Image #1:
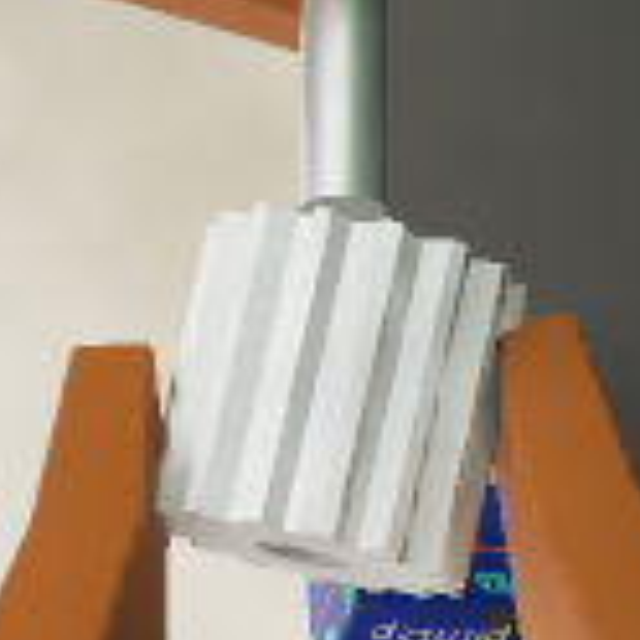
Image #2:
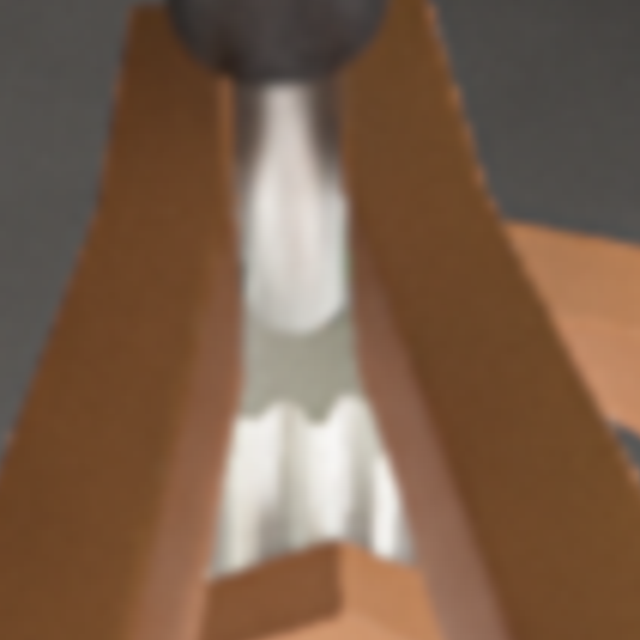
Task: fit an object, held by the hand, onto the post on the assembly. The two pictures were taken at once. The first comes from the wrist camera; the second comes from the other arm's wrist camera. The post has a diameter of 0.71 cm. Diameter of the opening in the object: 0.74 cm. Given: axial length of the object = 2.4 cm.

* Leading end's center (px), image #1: (368,262)
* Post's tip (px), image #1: (342,210)
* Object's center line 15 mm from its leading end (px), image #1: (327,444)
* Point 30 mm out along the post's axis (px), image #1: (339,579)
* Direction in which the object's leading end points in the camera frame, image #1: [0.21, -0.96, 0.21]
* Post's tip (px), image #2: (295,291)
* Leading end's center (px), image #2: (302,295)
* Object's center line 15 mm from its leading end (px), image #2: (299,418)
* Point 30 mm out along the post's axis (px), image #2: (306,465)
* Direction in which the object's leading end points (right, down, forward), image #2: [0.01, -0.71, -0.71]
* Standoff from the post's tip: 4.6 mm
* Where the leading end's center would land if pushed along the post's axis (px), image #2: (300,265)
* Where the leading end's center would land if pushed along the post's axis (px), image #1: (369,208)

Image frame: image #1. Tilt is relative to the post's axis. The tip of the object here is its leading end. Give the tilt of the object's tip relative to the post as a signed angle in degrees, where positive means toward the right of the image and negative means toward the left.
+12°

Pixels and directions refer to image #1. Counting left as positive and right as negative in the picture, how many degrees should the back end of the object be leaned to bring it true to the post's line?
-12°

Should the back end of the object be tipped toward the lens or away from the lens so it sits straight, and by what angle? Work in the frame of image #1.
Toward the lens, 3°

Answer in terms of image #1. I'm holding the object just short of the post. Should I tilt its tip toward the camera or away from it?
Away from the camera.
